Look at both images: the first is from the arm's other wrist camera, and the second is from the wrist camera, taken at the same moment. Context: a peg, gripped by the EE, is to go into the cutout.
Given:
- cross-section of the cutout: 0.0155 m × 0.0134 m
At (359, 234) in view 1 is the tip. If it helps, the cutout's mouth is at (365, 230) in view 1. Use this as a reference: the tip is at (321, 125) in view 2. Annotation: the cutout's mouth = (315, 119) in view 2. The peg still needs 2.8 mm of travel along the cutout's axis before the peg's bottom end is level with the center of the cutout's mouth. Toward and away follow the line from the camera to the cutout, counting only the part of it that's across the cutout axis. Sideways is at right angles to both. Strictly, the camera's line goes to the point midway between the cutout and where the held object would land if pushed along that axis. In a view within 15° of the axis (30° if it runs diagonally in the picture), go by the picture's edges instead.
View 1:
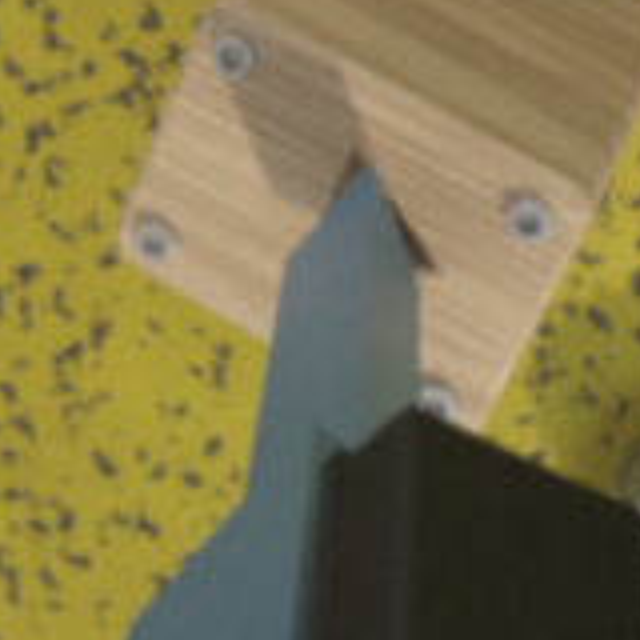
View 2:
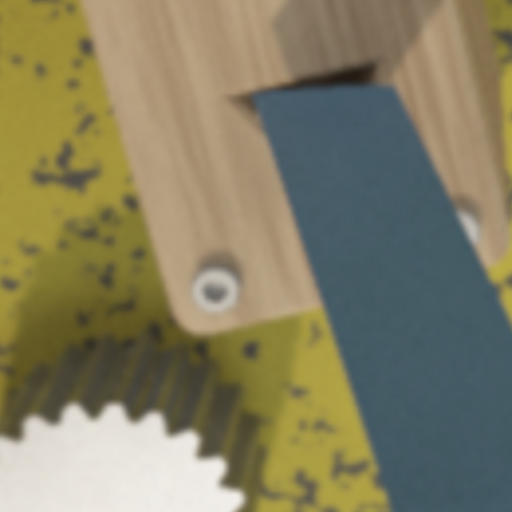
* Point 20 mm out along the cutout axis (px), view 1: (299, 318)
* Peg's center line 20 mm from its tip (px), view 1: (353, 311)
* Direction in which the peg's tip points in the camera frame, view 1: [0.02, -0.17, 0.99]
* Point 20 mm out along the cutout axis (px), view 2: (296, 187)
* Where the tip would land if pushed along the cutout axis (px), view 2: (324, 116)
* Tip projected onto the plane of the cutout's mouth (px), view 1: (367, 223)
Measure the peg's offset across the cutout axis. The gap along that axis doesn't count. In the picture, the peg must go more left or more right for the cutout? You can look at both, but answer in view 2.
More left
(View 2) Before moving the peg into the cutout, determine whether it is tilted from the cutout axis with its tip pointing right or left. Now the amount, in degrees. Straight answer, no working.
18 deg left
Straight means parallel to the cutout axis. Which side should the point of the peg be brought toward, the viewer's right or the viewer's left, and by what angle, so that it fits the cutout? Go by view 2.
The viewer's right, 18°
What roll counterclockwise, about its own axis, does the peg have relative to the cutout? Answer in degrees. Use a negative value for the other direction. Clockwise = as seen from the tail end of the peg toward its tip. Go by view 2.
-17
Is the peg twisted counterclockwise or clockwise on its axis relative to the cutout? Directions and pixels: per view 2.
Clockwise
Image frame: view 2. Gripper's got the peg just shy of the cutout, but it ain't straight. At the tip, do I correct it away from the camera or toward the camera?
Away
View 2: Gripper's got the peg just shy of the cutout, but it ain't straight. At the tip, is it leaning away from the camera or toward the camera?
Toward
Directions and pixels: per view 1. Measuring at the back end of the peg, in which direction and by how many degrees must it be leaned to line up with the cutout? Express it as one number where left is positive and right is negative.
+12°
